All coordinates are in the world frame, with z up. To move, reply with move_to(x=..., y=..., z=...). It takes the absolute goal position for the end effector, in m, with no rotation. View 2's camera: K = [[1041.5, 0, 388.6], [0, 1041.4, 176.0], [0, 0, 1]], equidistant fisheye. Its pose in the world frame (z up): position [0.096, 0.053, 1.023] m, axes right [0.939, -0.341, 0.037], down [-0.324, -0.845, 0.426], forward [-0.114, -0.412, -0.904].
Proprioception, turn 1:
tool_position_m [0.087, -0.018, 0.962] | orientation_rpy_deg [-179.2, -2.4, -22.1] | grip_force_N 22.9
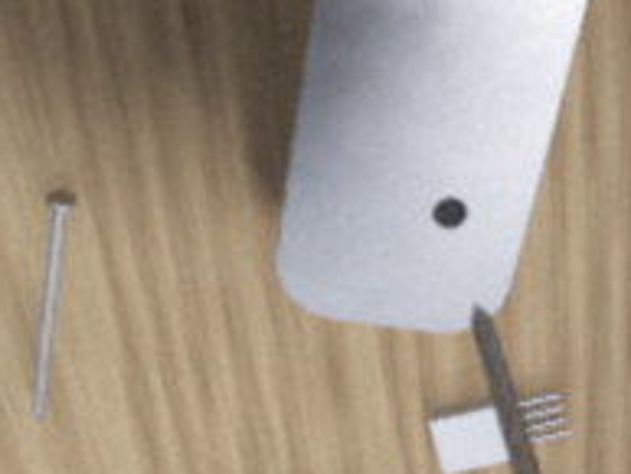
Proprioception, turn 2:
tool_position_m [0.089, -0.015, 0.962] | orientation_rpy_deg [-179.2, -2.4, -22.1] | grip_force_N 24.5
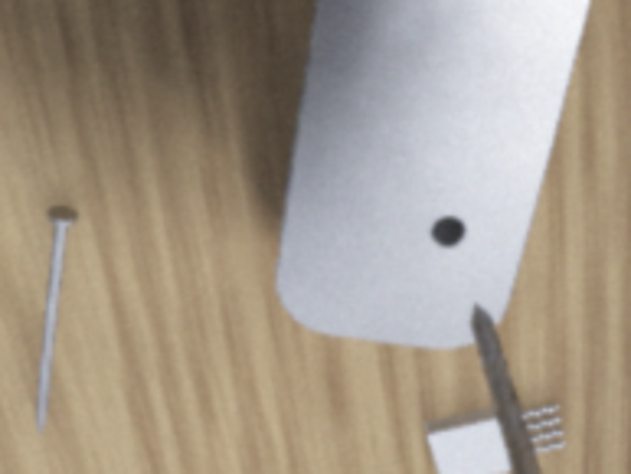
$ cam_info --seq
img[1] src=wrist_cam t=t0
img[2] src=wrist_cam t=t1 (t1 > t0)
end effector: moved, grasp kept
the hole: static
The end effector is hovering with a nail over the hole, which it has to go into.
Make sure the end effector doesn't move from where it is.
move_to(x=0.089, y=-0.015, z=0.962)
